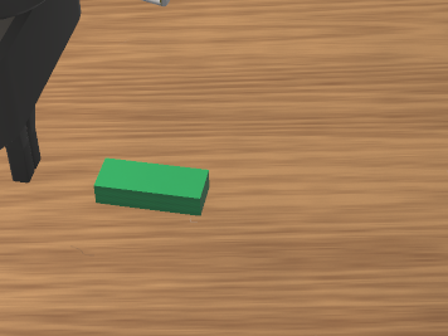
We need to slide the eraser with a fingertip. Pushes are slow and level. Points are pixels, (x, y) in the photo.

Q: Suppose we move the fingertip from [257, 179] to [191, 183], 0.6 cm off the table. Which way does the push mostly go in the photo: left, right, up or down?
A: left

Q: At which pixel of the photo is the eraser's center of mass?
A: [152, 186]

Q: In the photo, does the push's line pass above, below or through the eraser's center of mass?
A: Through it

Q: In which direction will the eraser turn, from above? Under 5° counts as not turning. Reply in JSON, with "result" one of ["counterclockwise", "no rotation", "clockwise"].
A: {"result": "no rotation"}
